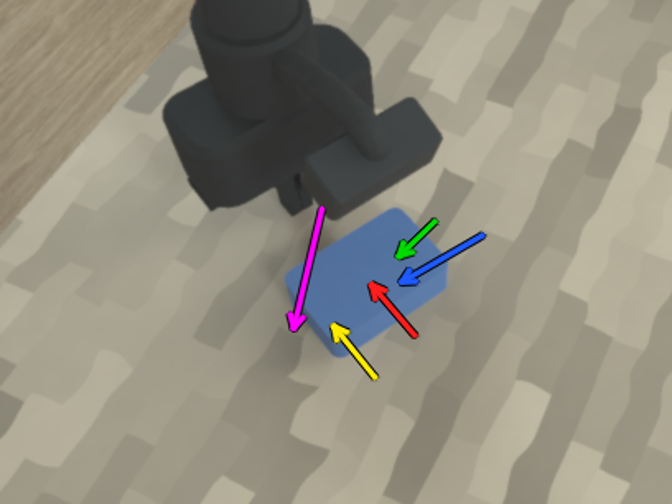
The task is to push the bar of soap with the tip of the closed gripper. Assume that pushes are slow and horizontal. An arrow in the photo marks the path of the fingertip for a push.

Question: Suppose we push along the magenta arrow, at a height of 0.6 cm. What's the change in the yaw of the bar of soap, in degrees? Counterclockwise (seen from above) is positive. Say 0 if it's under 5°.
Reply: 28
